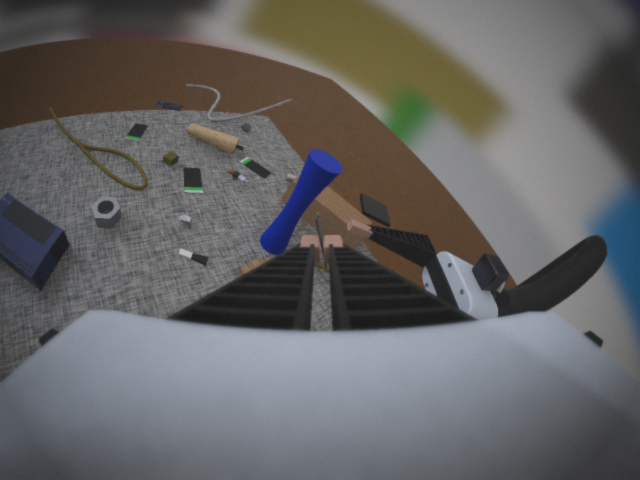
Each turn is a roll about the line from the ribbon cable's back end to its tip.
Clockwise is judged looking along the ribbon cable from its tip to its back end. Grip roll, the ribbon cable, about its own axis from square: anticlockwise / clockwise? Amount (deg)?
clockwise, 12°
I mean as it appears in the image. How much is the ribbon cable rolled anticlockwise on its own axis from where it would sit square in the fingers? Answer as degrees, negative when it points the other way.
12
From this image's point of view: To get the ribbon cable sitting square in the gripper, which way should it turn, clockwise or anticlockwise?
clockwise
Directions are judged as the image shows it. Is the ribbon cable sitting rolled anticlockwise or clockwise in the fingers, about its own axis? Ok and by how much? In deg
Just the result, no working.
anticlockwise, 12°
